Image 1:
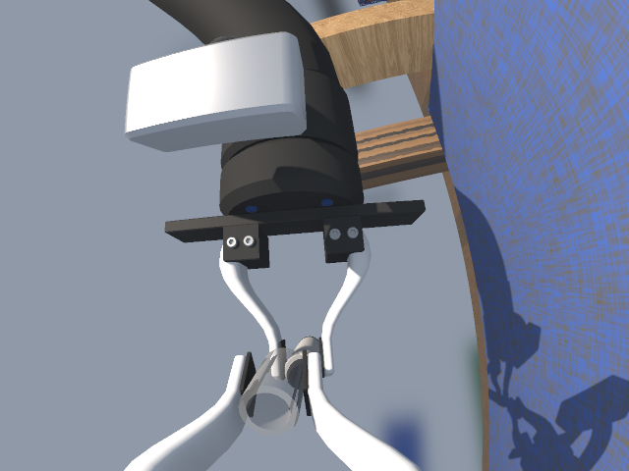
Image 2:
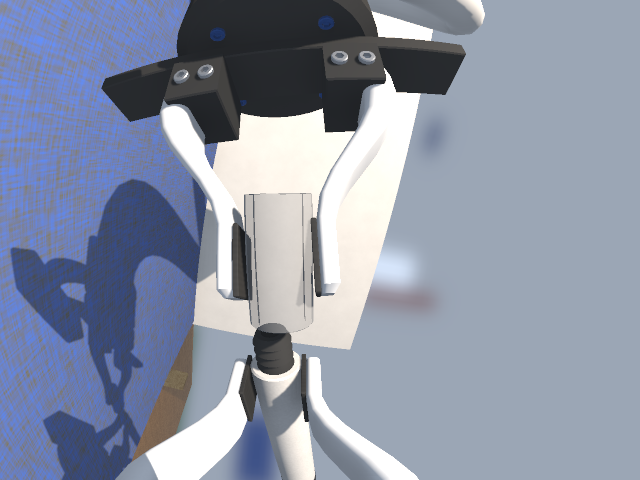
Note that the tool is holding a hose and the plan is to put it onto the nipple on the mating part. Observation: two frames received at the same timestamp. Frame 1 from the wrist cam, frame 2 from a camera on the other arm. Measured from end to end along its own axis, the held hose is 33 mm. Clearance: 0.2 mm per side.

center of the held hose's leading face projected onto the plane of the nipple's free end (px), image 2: (285, 343)
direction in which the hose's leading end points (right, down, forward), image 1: [0.05, 0.06, 1.00]
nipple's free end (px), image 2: (270, 331)
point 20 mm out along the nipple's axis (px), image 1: (296, 390)
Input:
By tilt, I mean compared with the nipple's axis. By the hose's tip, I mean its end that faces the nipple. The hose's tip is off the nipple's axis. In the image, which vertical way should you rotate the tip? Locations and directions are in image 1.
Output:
Down
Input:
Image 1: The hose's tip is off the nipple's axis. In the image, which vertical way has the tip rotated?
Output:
Up
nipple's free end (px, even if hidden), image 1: (300, 377)
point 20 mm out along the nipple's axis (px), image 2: (262, 272)
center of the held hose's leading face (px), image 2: (281, 320)
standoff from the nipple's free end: 8.1 mm
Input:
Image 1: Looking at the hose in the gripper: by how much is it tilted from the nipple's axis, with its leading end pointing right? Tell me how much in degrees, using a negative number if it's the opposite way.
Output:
1
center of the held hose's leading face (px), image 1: (285, 368)
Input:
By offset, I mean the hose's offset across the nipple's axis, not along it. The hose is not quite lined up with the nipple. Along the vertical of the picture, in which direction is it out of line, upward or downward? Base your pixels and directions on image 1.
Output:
Upward
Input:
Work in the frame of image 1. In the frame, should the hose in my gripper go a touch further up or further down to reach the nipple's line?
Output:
down
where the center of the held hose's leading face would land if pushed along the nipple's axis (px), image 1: (287, 364)
